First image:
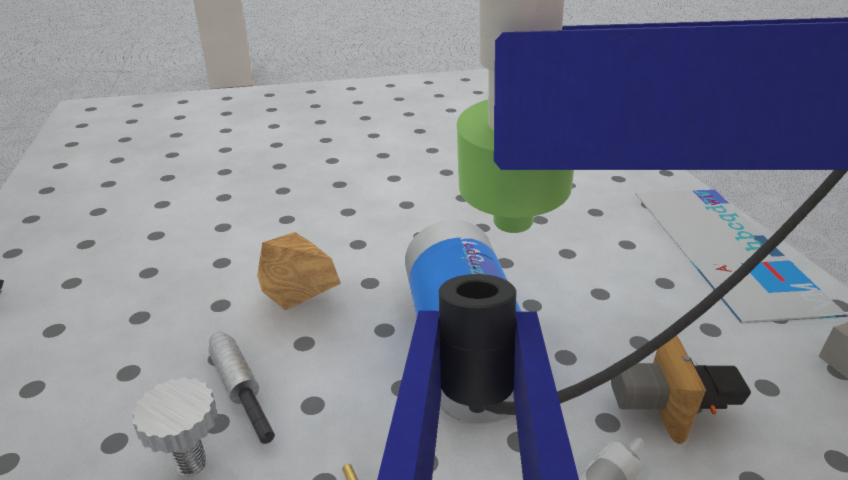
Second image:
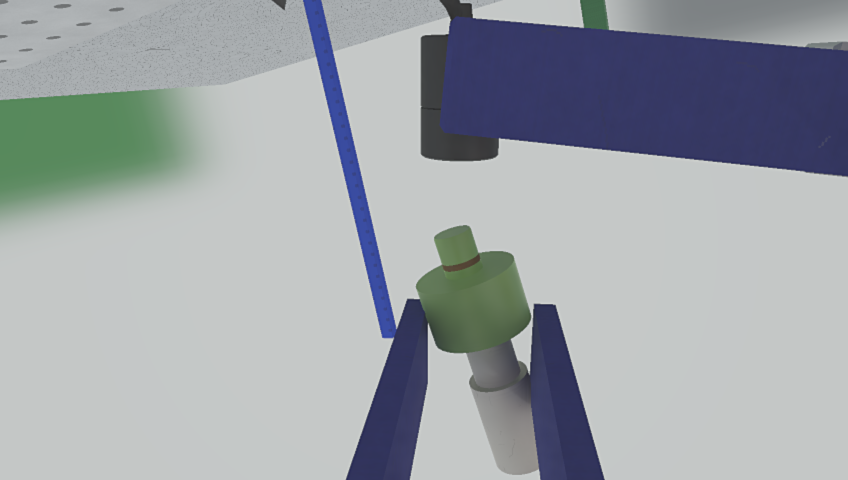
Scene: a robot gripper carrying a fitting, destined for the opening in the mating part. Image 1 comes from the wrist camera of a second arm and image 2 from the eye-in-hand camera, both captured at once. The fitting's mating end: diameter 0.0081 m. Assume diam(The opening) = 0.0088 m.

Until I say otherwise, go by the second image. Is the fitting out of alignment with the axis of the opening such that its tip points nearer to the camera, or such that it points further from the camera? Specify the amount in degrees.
1° further
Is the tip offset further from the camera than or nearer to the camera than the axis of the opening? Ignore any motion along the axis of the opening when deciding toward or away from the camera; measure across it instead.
Nearer
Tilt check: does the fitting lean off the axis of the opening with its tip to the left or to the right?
Left
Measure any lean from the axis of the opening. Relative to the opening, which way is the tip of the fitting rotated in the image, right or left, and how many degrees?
Left, 18 degrees
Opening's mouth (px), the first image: [477, 288]
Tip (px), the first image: [513, 221]
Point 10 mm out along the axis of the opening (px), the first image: [477, 244]
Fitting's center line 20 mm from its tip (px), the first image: [516, 133]
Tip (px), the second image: [451, 232]
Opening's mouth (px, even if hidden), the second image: [459, 155]
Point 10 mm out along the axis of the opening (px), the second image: [458, 202]
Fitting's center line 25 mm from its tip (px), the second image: [486, 338]
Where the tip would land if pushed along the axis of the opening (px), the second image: [452, 160]
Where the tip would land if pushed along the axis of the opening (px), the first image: [511, 287]
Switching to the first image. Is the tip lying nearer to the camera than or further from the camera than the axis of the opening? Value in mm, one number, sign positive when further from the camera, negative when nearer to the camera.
1.0
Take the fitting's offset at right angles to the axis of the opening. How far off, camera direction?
1.0 mm too far from the camera.
